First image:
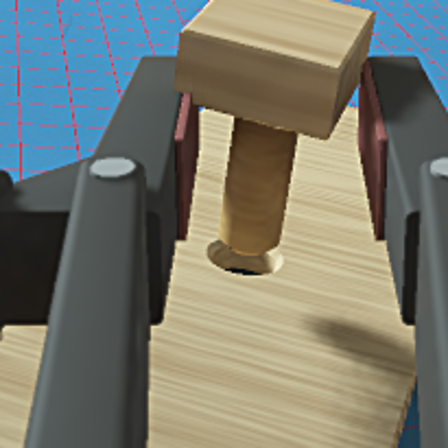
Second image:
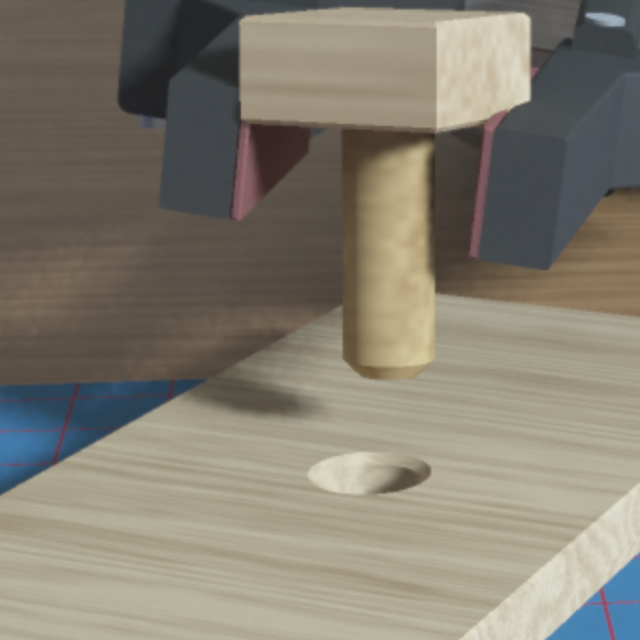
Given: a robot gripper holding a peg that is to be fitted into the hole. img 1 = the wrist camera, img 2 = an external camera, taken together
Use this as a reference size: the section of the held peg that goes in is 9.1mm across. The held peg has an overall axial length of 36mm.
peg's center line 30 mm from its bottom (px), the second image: (388, 74)
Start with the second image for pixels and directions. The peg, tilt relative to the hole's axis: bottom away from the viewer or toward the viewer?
toward
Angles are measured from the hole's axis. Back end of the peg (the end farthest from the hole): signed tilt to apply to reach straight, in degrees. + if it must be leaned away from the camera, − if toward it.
-7°
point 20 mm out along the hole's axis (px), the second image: (363, 275)
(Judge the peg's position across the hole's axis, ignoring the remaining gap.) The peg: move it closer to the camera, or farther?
Closer
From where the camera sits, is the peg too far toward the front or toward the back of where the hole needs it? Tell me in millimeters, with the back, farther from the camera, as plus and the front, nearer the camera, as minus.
+9.2 mm
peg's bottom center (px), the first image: (247, 243)
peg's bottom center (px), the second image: (388, 374)
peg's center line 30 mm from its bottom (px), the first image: (276, 59)
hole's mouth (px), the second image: (369, 472)
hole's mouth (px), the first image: (244, 255)
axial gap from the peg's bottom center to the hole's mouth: 7.0 mm
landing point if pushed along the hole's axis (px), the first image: (241, 286)
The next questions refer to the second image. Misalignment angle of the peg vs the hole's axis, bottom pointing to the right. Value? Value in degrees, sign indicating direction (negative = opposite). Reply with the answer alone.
-1
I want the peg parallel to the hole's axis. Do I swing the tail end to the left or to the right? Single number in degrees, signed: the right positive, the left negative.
-1
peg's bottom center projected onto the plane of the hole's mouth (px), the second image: (390, 440)
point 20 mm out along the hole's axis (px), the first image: (262, 137)
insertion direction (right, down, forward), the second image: [0.01, 0.96, 0.29]
